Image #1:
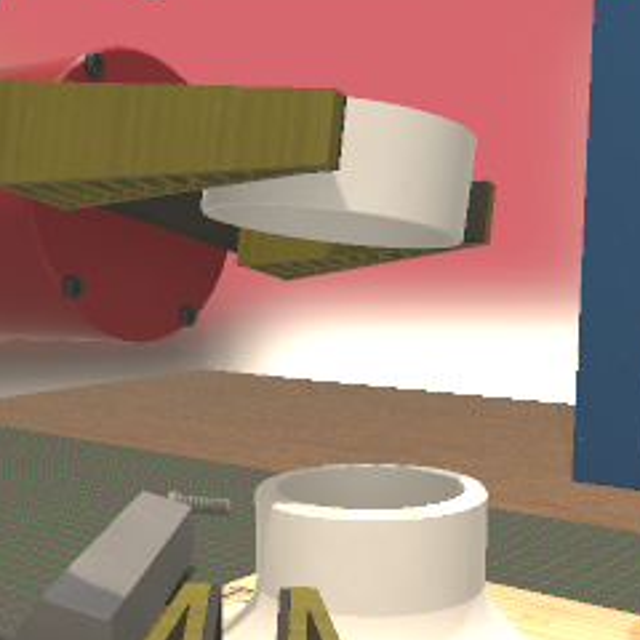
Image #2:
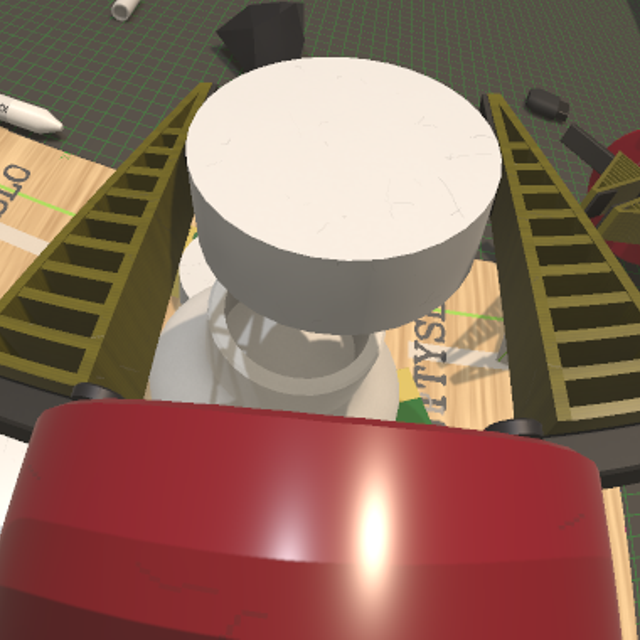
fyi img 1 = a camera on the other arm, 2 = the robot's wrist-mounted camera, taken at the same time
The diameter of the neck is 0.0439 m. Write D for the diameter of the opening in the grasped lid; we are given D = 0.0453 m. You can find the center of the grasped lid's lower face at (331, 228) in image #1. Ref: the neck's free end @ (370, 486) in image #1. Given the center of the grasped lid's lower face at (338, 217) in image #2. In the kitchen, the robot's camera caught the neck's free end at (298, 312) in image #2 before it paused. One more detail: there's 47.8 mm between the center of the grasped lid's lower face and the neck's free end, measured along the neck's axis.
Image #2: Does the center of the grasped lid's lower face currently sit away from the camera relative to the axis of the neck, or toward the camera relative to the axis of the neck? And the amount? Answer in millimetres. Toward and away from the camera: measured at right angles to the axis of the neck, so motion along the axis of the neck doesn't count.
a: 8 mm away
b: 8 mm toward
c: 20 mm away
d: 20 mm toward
b
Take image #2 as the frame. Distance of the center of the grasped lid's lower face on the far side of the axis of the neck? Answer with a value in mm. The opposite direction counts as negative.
-8
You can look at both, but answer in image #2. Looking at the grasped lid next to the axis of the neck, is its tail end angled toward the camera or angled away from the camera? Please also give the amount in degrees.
1 degree away
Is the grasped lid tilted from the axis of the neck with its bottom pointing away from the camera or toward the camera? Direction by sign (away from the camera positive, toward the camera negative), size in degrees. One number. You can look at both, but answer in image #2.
-1
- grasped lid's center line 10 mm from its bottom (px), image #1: (338, 173)
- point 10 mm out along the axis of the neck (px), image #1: (370, 434)
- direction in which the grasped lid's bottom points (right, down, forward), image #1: [-0.12, 0.99, 0.11]
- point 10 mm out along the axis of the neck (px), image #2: (305, 291)
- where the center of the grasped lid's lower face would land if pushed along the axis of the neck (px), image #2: (295, 342)
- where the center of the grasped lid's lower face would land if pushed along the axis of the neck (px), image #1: (332, 480)
